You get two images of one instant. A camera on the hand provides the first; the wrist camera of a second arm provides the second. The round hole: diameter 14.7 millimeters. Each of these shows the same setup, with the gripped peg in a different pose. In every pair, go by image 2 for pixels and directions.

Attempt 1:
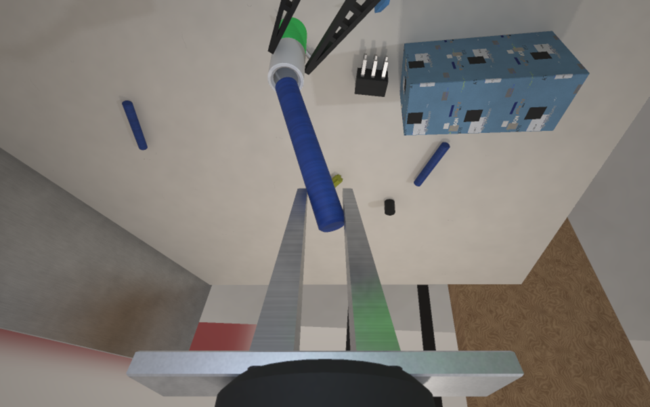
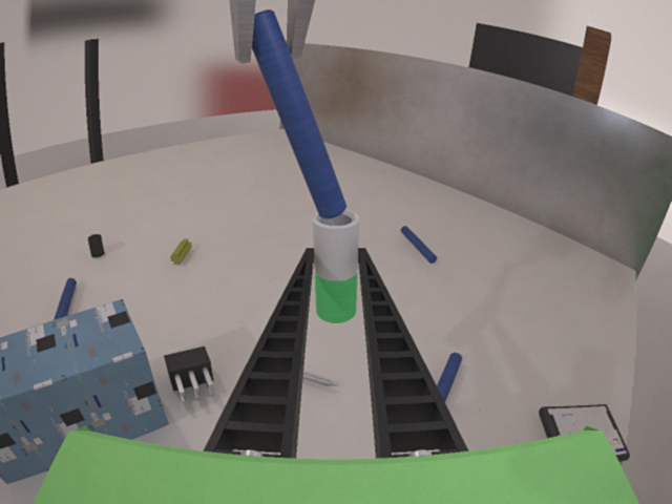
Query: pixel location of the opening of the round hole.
(335, 217)

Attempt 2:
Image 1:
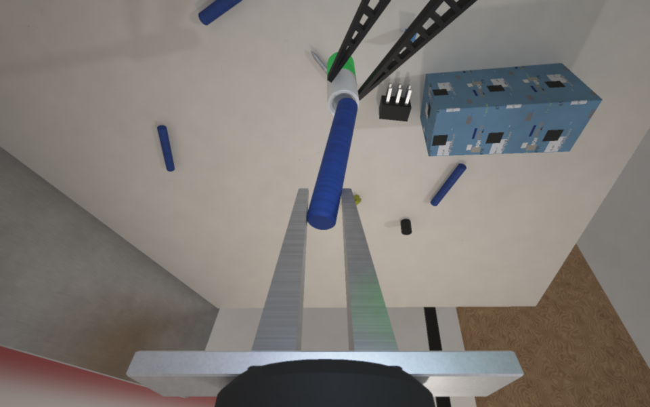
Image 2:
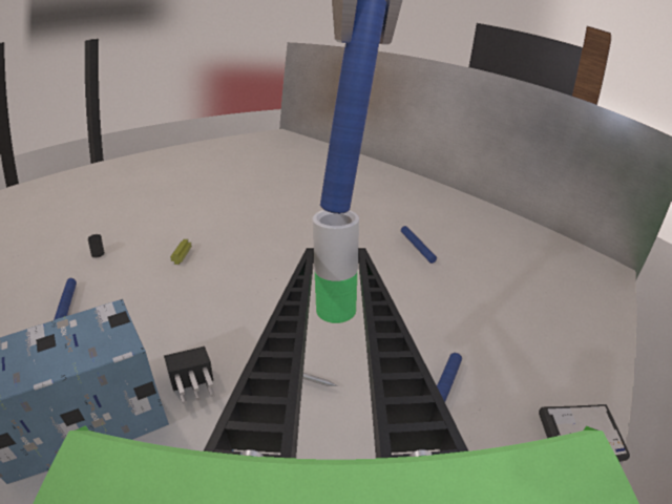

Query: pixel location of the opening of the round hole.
(335, 217)

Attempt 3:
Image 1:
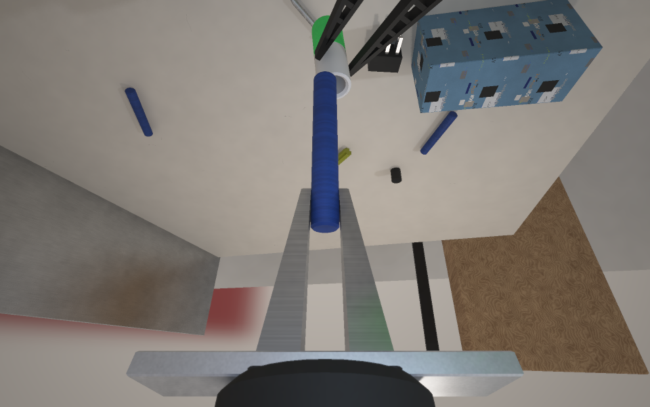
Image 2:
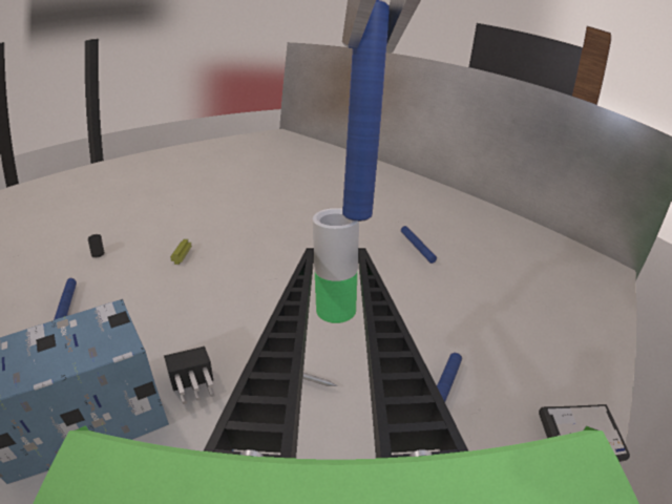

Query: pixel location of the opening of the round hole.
(335, 217)
